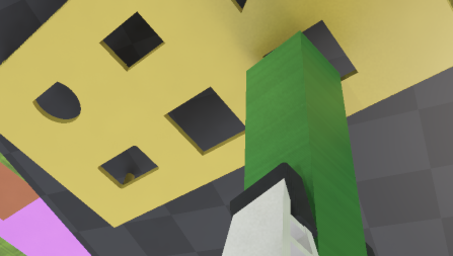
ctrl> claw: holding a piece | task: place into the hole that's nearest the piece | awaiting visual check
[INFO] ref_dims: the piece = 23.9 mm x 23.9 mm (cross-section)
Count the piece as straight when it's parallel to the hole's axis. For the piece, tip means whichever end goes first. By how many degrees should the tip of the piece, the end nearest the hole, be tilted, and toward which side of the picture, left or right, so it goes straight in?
8° to the right
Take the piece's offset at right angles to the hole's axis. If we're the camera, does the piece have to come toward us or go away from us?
toward us
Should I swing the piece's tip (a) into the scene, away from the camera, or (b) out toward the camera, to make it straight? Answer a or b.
a
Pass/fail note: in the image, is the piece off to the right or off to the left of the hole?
Off to the left
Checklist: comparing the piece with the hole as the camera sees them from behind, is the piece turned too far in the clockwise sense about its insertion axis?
No
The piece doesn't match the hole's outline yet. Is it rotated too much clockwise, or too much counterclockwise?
It's rotated too much counterclockwise.
